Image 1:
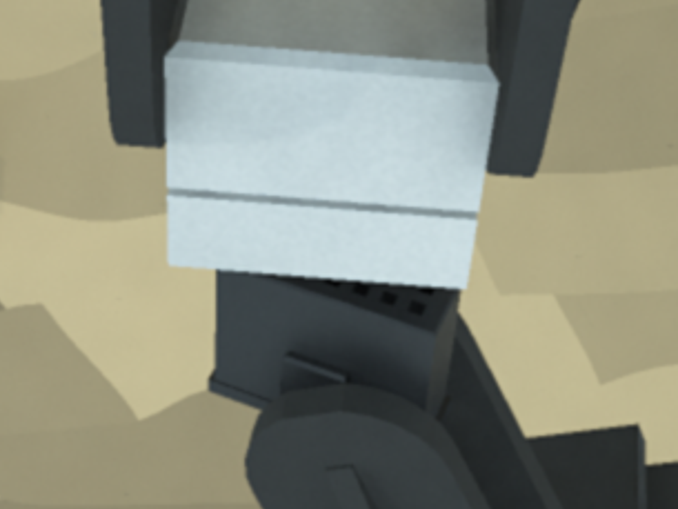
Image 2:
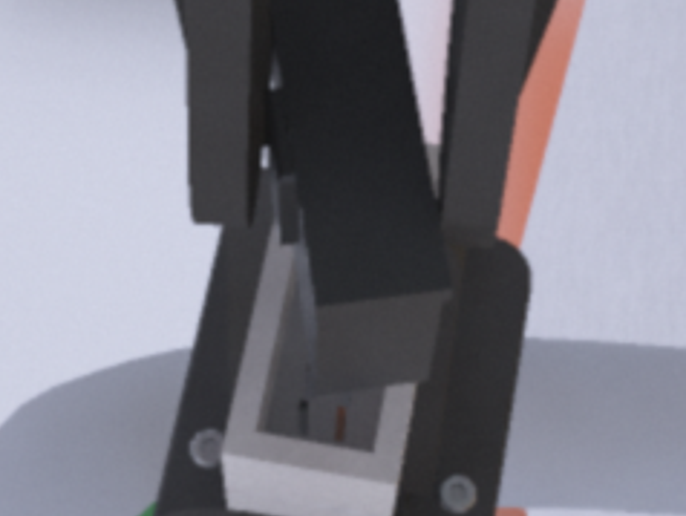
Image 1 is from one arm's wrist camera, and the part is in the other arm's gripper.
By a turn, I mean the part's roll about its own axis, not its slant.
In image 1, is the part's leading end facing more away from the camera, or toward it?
Toward
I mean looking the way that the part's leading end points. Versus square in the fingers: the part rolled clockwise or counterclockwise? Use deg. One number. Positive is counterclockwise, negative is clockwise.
+13
